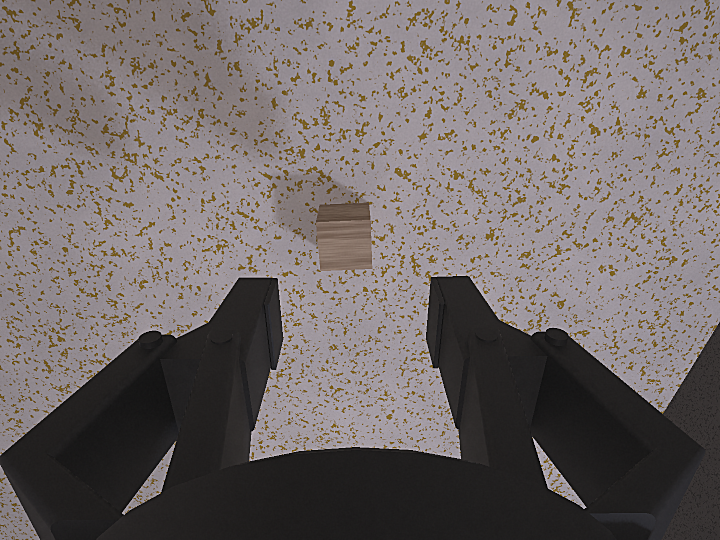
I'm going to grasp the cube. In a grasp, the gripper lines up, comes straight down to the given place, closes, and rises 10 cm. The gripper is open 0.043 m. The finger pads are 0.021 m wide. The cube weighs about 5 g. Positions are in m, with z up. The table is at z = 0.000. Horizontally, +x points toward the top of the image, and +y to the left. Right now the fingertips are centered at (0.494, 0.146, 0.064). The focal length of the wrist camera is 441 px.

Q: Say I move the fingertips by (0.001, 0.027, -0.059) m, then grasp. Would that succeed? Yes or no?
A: No
